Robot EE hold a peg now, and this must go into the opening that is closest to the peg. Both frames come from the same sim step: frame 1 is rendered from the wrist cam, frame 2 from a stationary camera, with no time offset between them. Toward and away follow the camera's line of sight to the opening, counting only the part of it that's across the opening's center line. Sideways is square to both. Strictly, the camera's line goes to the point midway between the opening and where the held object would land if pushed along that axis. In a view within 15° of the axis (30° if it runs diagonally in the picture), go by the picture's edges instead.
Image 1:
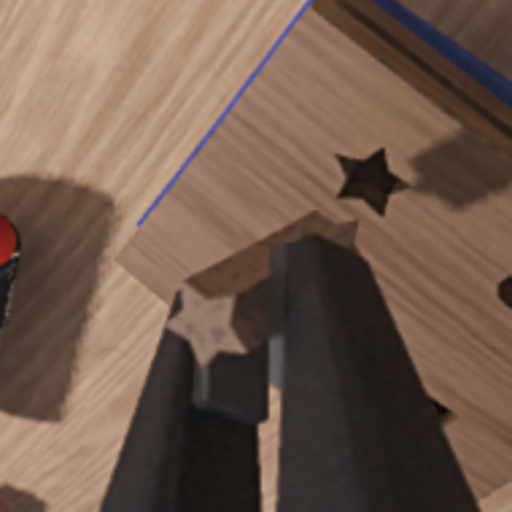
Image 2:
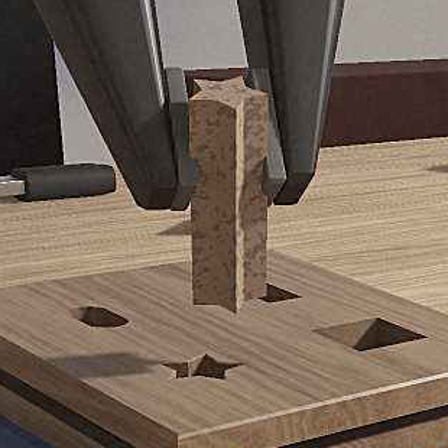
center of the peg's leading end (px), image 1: (334, 244)
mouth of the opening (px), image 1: (370, 181)
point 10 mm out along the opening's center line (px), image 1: (345, 221)
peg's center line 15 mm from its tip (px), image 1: (275, 282)
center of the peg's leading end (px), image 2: (227, 294)
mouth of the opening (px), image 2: (200, 367)
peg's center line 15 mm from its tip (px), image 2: (226, 194)
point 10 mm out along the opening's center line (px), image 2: (200, 294)
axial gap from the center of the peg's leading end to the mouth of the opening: 9.1 mm
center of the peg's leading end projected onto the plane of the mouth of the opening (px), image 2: (227, 359)
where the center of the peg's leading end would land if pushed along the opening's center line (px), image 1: (357, 208)
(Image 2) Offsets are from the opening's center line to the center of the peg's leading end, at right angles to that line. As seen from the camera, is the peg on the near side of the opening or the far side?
far
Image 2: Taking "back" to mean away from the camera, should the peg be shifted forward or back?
forward
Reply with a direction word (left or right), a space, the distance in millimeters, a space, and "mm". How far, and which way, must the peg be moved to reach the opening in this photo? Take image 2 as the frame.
left 3.4 mm
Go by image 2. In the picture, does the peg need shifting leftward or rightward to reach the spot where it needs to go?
It needs shifting leftward.
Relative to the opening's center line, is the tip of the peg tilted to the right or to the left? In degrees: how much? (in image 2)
0°
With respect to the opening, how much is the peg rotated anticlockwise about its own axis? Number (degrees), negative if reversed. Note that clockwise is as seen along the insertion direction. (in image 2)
-18
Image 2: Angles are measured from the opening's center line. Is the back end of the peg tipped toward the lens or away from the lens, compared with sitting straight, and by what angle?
Toward the lens, 16°
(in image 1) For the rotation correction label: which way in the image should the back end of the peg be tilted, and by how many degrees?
Right, 12°
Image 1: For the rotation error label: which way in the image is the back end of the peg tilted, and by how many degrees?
Left, 12°
